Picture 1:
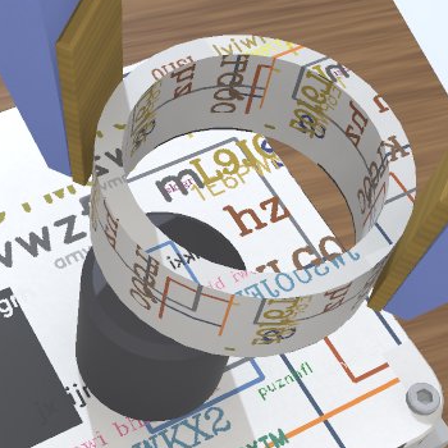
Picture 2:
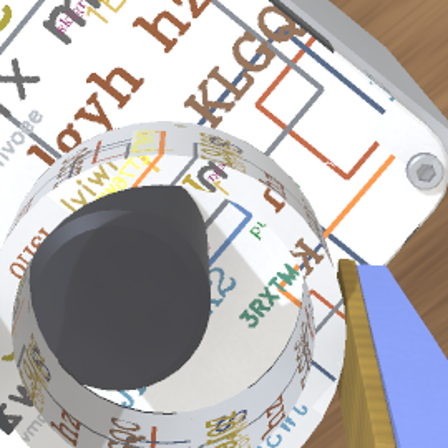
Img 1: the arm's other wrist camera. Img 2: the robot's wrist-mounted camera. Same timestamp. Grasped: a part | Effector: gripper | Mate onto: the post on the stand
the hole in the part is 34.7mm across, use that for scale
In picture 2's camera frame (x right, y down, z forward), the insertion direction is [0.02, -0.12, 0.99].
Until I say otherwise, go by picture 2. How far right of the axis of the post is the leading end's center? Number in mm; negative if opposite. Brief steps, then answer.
Leading end at (165, 281), post at (116, 305)
Gap along the axis ≈ 9.1 mm
Pushed straight on, it lands at (166, 257)
Its miss has a component of 45.9 px right
Scale that way ≈ 7.47 px/mm
Offset = 45.9 / 7.47 = 6.1 mm
Answer: 6.1
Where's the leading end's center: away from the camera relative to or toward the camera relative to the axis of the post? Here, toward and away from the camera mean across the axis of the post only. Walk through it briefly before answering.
Picture 2: leading end at (165, 281), post at (116, 305)
Picture 1: leading end at (235, 226), post at (167, 277)
Let g be the gap along the axis, d the offset away from picture 2's camera, and s the offset to the right in picture 2
s ≈ 6.1 mm
In picture 2 it looks -3.7 mm out along the axis: 0.36 g + 0.93 d - 0.04 s = -3.7
In picture 1 it looks 9.3 mm out along the axis: 0.5 g - 0.83 d - 0.23 s = 9.3
Solving: g = 9.3 mm, d = -7.3 mm
Answer: Toward
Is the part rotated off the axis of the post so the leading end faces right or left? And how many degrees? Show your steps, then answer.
Leading end at (165, 281)
10 mm back along its center line: (164, 311)
If it were straight, that would be at (164, 311)
The difference has a component of 0.6 px left
At about 8.39 px/mm, that's 0.6 / 8.39 = 0.1 mm
Its tail end leans asin(0.1 / 10) = 1° that way, so its leading end points right
Answer: 1 deg right
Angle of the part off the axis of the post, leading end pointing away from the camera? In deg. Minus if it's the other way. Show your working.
If it were straight, the part would be seen about 20° from end-on
It's seen about 20° from end-on
Its tail end leans 20 - 20 = 0°
Answer: 0
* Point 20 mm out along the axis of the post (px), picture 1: (183, 202)
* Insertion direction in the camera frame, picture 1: [-0.08, 0.49, 0.87]
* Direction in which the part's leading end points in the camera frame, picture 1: [-0.07, 0.50, 0.86]
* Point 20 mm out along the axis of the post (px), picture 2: (107, 368)
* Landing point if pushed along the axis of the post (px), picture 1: (224, 258)
